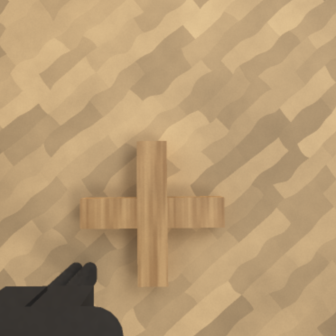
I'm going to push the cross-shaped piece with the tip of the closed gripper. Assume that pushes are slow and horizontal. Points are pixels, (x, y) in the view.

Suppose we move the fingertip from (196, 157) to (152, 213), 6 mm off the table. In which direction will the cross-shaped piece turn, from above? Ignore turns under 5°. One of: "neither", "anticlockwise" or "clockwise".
neither
